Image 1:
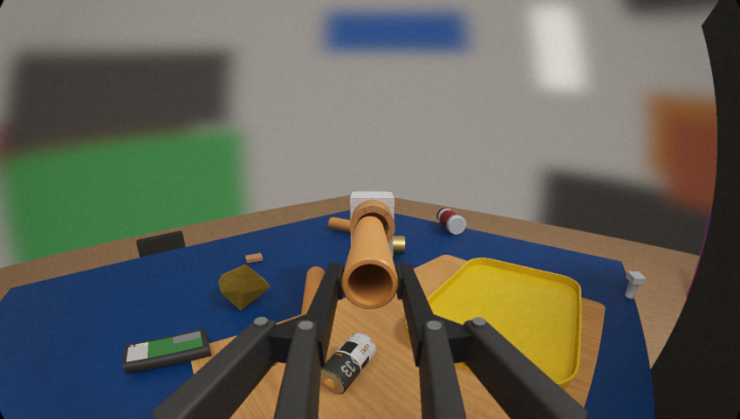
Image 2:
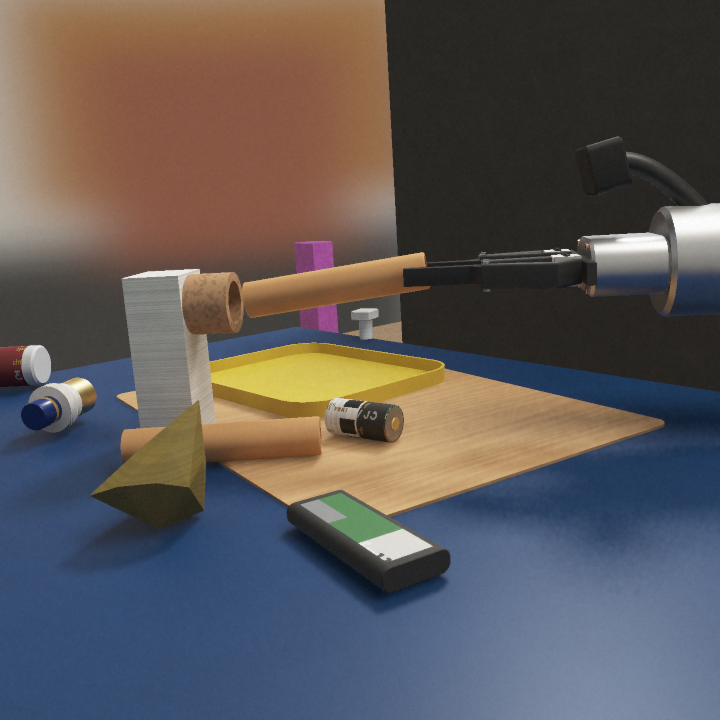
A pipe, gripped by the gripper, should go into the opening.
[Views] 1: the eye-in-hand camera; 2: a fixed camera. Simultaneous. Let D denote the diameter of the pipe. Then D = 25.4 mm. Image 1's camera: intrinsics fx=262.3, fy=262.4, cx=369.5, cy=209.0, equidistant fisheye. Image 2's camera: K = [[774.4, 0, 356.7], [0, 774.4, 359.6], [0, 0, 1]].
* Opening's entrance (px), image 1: [372, 228]
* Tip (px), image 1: [369, 230]
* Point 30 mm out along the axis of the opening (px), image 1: [372, 238]
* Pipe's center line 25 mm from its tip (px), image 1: [369, 235]
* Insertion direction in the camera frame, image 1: [0.00, -0.23, 0.97]
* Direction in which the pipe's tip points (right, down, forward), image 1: [0.00, -0.11, 0.99]
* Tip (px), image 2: [248, 300]
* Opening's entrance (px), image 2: [234, 302]
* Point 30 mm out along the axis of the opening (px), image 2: [275, 300]
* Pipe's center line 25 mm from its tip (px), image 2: [281, 294]
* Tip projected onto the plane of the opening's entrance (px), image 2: [233, 301]
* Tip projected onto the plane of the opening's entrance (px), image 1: [369, 226]

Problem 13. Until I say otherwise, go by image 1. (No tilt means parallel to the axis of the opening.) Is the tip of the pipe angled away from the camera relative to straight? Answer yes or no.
yes

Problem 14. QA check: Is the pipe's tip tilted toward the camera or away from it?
The tip is tilted 7° away from the camera.

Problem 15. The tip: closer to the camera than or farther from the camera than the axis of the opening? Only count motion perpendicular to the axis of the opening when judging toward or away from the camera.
Closer
